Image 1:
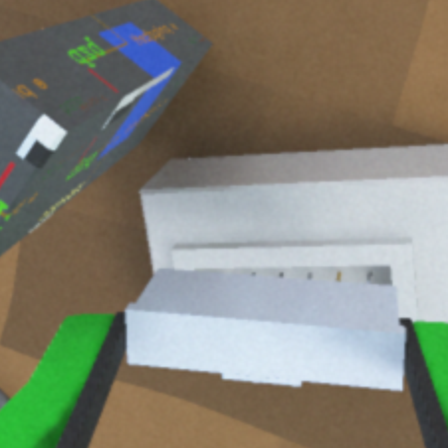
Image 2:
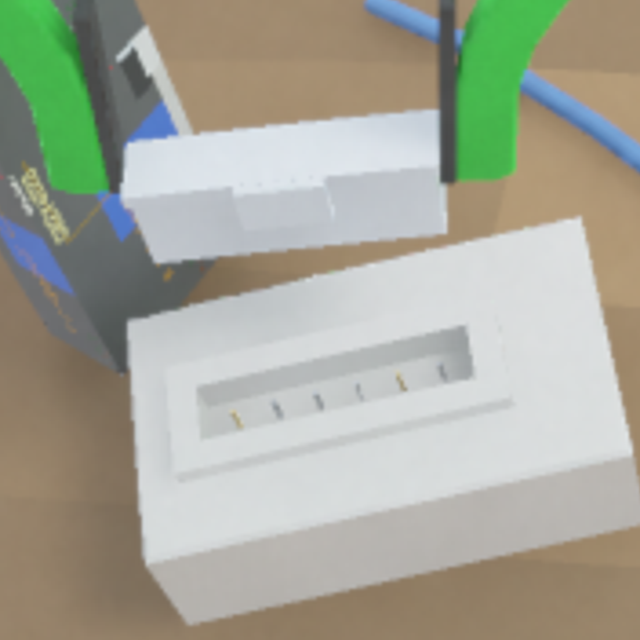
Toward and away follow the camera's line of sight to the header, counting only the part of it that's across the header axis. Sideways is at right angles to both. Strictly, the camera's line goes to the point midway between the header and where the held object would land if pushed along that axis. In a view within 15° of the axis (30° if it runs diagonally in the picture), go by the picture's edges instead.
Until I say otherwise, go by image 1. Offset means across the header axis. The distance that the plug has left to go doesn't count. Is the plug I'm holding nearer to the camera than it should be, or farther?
It's nearer than it should be.
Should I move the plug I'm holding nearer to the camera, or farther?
I should move it farther.
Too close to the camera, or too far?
Too close.
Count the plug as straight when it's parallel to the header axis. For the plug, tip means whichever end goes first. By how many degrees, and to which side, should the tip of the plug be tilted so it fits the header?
2° to the right
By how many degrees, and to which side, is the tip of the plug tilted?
2° to the left
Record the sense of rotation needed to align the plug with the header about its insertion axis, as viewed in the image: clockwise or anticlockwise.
anticlockwise
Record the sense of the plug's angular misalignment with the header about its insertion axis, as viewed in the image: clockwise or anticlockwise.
clockwise
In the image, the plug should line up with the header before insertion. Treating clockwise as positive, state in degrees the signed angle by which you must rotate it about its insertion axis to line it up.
-7°
